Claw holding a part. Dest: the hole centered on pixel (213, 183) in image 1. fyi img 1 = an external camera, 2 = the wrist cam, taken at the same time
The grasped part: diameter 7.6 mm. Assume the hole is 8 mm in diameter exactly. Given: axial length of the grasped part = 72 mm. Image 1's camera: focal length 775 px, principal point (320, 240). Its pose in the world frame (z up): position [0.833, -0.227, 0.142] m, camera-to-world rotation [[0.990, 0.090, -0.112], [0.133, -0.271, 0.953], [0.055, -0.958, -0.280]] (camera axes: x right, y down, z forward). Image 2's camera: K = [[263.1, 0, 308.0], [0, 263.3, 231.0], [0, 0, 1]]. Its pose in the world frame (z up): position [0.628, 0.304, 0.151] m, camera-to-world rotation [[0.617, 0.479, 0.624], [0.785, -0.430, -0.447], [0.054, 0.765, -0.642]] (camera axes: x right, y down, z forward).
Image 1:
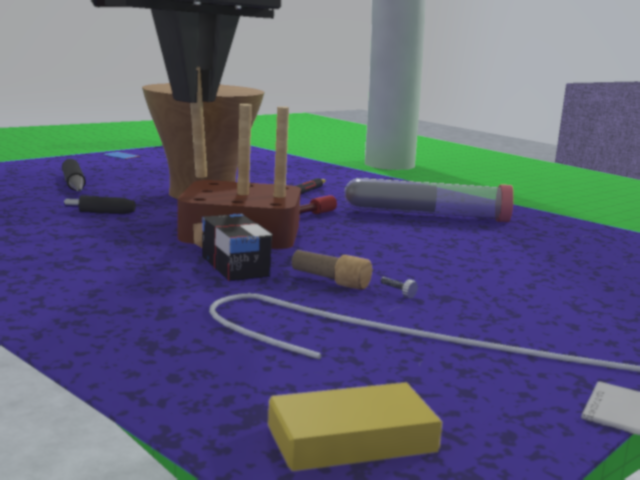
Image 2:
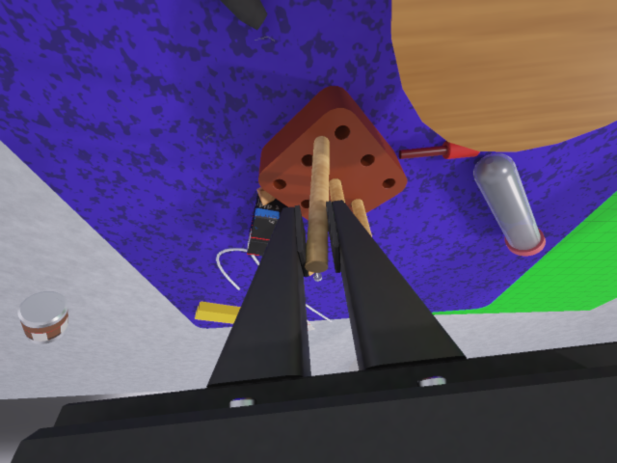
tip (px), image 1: (201, 175)
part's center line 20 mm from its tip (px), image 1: (199, 146)
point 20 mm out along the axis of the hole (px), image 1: (214, 154)
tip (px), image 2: (321, 143)
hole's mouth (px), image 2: (342, 133)
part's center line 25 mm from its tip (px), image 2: (320, 175)
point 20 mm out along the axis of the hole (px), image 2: (347, 155)
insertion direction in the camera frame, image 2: [-0.05, -0.77, 0.64]
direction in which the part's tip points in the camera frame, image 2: [0.06, -0.77, 0.63]
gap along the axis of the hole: 7 mm
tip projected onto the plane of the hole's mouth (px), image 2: (320, 135)
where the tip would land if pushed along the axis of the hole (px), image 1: (201, 185)
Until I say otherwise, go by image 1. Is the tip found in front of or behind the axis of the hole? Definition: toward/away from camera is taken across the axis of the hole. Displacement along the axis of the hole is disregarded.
in front
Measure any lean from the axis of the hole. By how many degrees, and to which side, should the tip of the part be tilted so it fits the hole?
5° to the left
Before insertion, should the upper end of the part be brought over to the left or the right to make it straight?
right
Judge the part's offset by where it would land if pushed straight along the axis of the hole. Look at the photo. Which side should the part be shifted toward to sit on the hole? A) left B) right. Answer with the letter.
B
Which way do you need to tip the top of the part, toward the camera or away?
away
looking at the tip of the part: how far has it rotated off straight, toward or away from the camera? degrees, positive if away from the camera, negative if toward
+4°
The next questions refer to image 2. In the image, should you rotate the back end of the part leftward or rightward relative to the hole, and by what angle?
Rightward, 6°
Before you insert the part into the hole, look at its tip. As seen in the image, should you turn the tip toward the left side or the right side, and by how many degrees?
The left side, 6 degrees
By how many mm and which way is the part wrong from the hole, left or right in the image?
11 mm left
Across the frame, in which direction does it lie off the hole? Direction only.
left
